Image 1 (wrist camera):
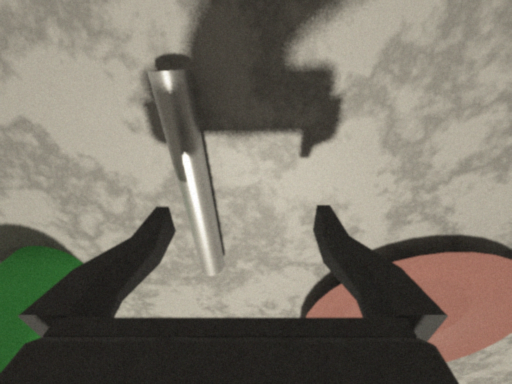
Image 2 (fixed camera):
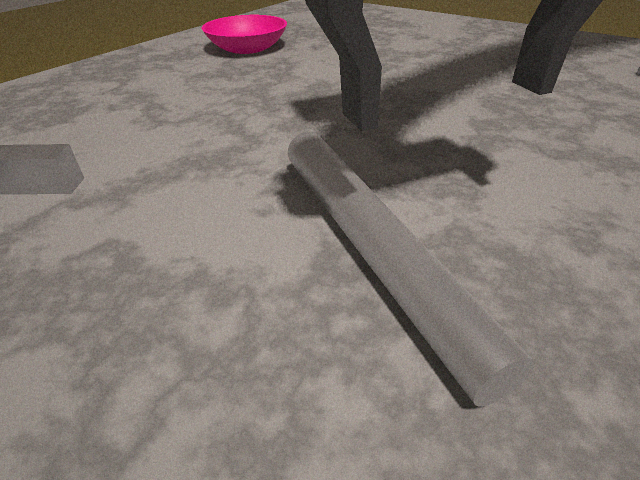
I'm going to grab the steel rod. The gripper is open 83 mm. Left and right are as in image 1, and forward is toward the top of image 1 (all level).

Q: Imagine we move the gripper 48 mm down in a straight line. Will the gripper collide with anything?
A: Yes.
